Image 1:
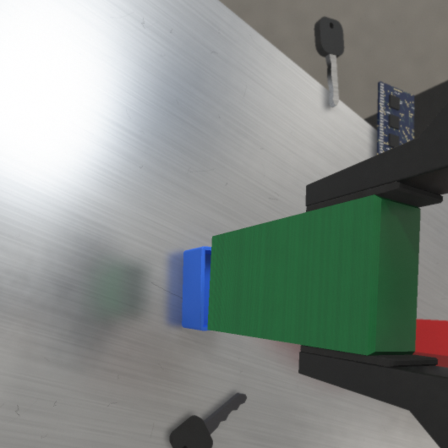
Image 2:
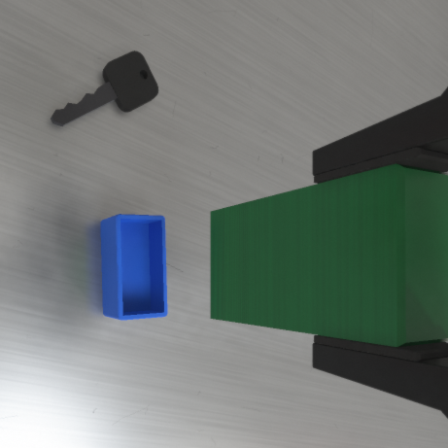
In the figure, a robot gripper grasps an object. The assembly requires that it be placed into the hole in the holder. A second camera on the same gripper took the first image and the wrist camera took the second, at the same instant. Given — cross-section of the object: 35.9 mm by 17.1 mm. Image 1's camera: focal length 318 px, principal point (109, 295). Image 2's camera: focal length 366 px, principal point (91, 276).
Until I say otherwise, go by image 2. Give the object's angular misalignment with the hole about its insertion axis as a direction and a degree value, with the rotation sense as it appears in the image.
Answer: clockwise 2 deg
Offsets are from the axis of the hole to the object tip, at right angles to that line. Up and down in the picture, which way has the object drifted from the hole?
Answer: Down
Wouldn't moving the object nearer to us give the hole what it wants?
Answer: Yes
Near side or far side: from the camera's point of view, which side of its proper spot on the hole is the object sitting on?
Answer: Far side
